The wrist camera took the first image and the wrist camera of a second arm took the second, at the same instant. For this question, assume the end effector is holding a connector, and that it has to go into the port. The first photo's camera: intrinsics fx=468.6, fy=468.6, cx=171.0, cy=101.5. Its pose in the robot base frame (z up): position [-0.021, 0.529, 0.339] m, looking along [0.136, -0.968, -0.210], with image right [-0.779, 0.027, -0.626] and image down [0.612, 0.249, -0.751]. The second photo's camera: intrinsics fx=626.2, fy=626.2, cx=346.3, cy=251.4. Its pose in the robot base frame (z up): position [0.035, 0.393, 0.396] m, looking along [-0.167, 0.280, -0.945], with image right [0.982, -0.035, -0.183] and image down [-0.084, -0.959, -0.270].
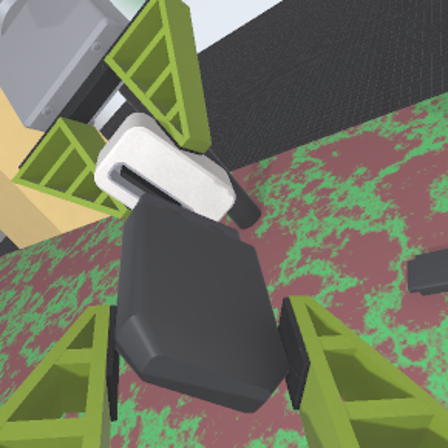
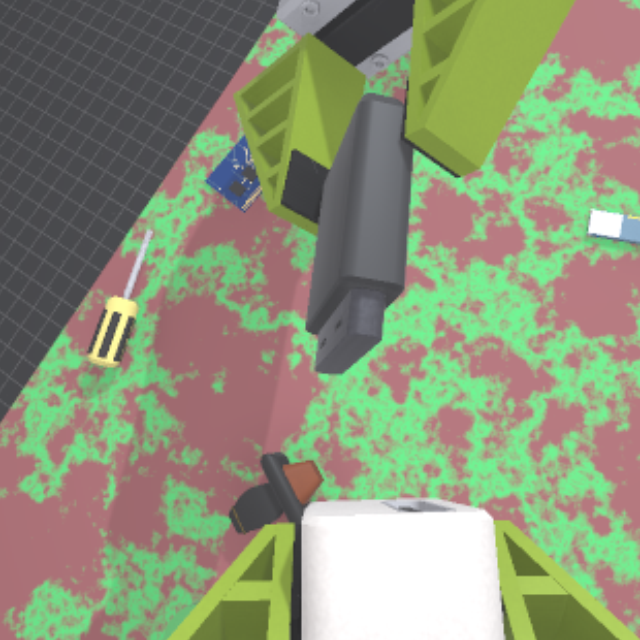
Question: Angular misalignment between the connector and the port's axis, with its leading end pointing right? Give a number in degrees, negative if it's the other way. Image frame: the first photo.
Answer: 2
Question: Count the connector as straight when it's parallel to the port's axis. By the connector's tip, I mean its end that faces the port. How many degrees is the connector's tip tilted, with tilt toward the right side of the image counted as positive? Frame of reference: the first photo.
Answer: 2°
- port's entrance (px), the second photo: [413, 505]
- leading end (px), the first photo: [188, 218]
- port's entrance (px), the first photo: [152, 195]
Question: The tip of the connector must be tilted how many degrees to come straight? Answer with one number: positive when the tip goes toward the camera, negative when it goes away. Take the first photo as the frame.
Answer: -8°
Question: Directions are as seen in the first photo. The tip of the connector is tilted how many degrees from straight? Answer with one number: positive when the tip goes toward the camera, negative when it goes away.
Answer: +8°
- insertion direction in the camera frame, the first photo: [-0.06, -0.29, 0.96]
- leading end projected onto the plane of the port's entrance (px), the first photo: [181, 179]
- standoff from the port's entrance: 25.3 mm
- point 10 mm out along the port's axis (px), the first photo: [152, 209]
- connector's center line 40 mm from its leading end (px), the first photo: [201, 341]
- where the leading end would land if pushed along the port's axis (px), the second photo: [347, 505]
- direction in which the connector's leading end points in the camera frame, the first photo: [-0.03, -0.42, 0.91]
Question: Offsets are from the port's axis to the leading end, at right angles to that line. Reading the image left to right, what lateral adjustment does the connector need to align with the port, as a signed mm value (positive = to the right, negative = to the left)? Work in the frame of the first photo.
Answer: -10.7 mm
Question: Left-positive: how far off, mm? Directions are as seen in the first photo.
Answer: -10.7 mm
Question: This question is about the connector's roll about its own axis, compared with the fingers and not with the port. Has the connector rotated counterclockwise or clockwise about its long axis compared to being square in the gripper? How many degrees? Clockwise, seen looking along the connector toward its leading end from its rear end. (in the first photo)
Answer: clockwise, 28°
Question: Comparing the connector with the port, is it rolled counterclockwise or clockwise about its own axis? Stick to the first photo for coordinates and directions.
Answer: counterclockwise
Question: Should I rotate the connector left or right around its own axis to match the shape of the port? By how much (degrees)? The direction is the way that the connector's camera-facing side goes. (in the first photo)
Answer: right, 10°
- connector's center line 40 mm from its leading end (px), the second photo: [363, 170]
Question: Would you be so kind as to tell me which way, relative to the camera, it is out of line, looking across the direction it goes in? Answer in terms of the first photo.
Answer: Toward the camera
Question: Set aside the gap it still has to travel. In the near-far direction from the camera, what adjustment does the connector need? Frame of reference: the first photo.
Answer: Move it farther from the camera.
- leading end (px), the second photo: [344, 357]
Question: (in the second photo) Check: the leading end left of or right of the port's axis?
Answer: left
